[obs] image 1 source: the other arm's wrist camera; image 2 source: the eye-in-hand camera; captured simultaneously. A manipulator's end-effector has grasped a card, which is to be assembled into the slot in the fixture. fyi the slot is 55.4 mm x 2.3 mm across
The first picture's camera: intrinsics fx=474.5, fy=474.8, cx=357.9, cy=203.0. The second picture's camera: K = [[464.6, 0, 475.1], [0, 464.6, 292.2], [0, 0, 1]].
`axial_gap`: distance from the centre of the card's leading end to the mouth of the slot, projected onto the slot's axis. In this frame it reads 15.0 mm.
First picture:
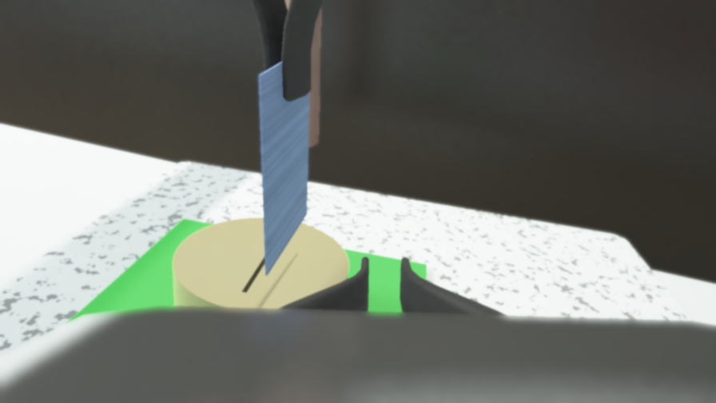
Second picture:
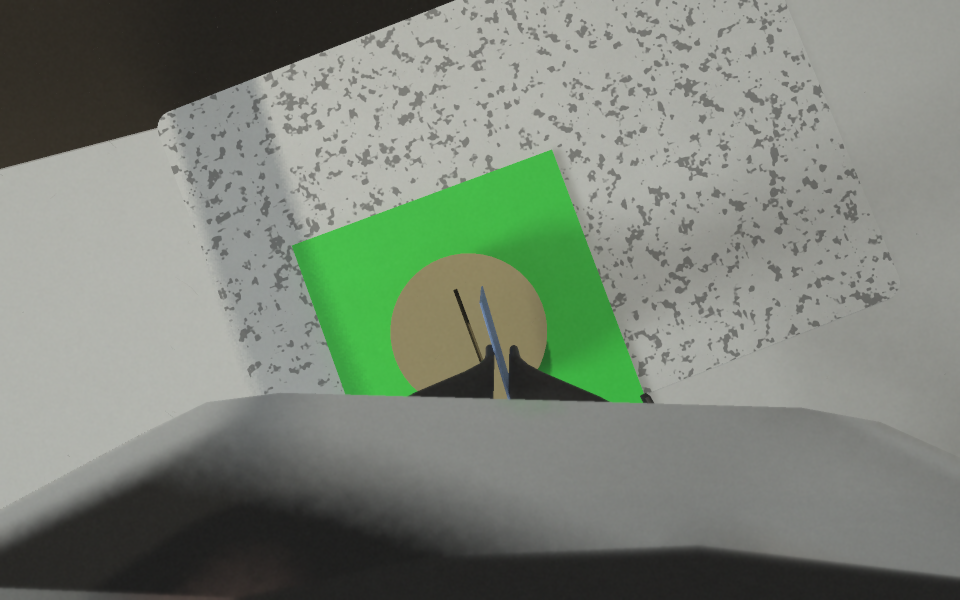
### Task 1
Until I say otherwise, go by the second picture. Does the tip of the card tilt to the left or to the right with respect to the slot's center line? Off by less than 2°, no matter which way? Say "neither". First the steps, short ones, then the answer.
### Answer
Tip at [496, 336]
50 mm back along its center line: [499, 356]
If it were straight, that would be at [501, 344]
The difference has a component of 1.5 px to the left
At about 2.44 px/mm, that's 1.5 / 2.44 = 0.6 mm
Its rear end leans asin(0.6 / 50) = 1° that way, so its tip points to the right
Final answer: neither
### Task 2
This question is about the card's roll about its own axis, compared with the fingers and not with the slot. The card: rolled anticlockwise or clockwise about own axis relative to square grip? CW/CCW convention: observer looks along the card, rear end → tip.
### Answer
anticlockwise
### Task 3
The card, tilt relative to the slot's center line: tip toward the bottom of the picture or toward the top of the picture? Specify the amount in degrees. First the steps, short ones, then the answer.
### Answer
Tip at [496, 336]
50 mm back along its center line: [499, 356]
If it were straight, that would be at [501, 344]
The difference has a component of 12.1 px toward the bottom of the picture
At about 2.44 px/mm, that's 12.1 / 2.44 = 5.0 mm
Its rear end leans asin(5.0 / 50) = 6° that way, so its tip points toward the top of the picture
Final answer: up, 6°
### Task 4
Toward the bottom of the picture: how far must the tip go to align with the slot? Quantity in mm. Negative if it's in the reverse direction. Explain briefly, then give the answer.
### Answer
Tip at [496, 336], slot at [472, 336]
Gap along the axis ≈ 15.0 mm
Pushed straight in, it lands at [495, 334]
Its miss has a component of 2.3 px toward the top of the picture
Scale that way ≈ 1.82 px/mm
Offset = 2.3 / 1.82 = 1.3 mm
Final answer: 1.3
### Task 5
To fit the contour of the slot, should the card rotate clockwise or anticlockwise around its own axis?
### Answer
anticlockwise
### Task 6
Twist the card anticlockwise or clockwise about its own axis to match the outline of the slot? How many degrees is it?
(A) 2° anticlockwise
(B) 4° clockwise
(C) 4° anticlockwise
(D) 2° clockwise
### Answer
C
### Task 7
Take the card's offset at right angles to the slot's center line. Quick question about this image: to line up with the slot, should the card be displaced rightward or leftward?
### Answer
It should be displaced leftward.
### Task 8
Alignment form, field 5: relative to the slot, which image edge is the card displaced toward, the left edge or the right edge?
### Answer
Right edge
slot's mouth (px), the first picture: [264, 260]
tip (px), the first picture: [288, 242]
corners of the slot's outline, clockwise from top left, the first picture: [278, 234], [282, 235], [246, 292], [241, 291]
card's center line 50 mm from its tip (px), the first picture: [287, 144]
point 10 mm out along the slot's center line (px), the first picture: [265, 243]
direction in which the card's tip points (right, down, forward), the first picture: [-0.07, 0.87, 0.49]
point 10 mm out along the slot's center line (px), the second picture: [472, 337]
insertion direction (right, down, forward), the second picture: [0.01, 0.02, 1.00]
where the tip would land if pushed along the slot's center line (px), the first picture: [286, 268]
